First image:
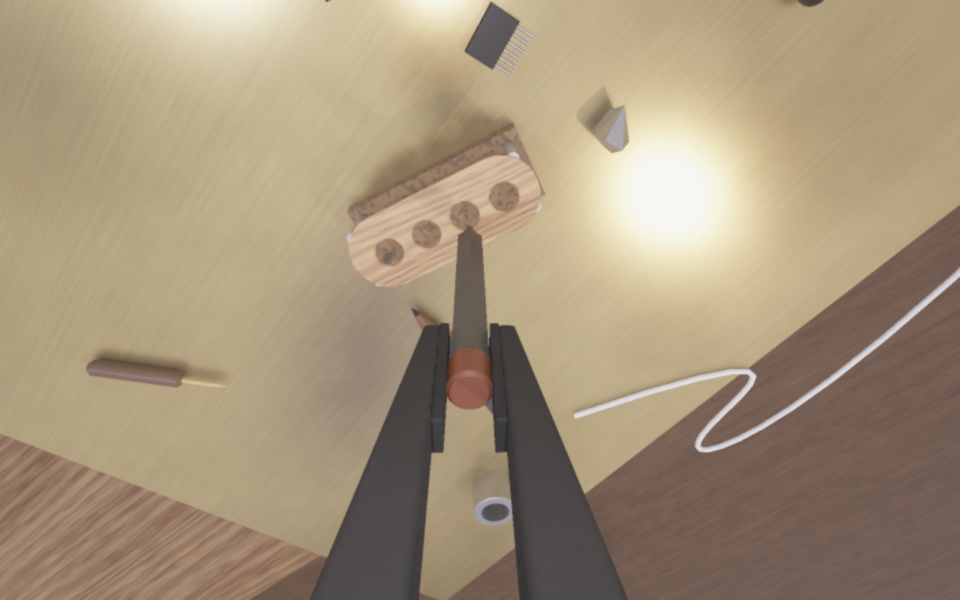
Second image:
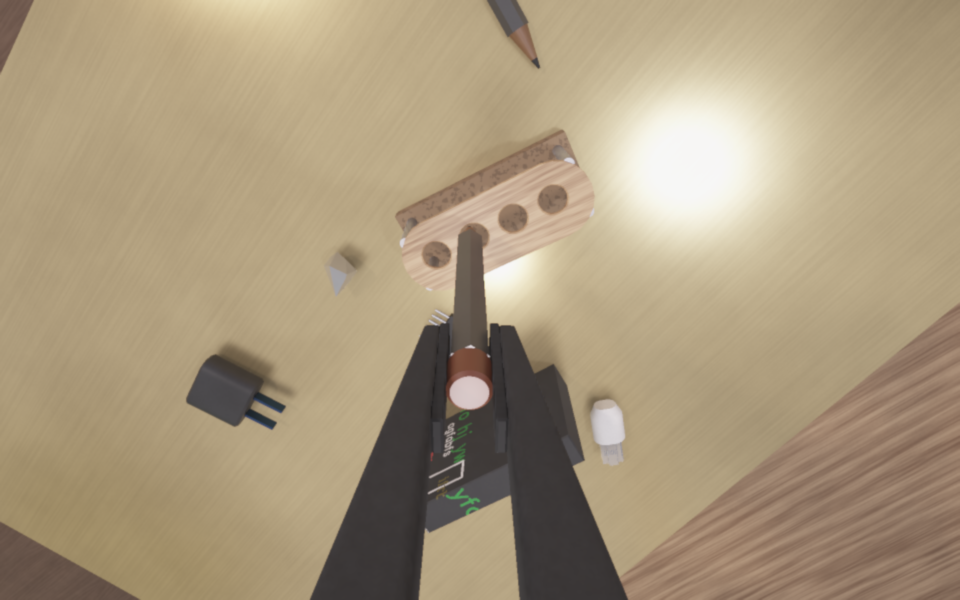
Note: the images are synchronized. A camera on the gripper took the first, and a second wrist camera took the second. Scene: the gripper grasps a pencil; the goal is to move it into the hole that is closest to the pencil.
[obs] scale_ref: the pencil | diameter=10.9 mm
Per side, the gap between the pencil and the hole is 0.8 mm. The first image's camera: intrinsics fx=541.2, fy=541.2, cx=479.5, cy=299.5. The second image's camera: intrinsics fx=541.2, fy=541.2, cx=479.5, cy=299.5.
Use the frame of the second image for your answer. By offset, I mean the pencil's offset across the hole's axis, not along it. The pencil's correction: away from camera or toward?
Away from the camera.
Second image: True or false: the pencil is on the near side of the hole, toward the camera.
True
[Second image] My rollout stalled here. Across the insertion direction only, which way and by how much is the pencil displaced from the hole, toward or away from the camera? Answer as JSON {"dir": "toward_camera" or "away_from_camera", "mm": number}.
{"dir": "toward_camera", "mm": 4.8}
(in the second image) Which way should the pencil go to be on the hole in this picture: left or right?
right
